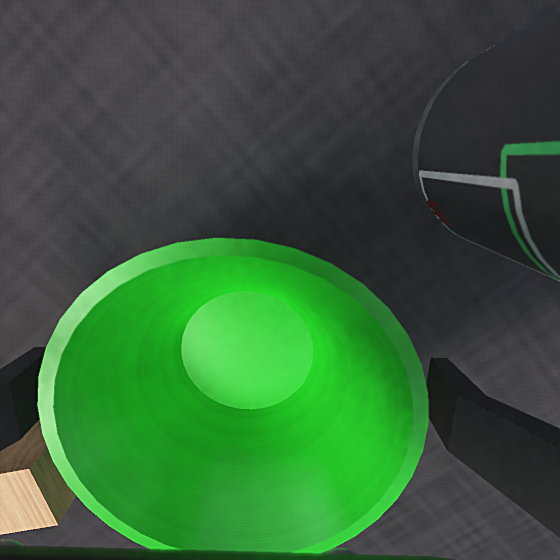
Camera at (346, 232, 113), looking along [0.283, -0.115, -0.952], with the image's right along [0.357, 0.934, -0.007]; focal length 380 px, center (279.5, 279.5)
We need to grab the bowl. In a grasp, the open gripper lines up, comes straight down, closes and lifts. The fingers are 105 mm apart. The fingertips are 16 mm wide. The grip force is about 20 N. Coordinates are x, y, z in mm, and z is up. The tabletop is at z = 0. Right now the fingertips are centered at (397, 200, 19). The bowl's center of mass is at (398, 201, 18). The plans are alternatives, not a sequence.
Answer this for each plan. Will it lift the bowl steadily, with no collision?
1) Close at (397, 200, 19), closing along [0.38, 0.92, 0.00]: Yes.
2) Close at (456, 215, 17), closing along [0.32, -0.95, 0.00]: No.
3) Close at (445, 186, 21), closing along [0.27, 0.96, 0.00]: No.
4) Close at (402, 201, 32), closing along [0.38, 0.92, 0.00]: Yes.
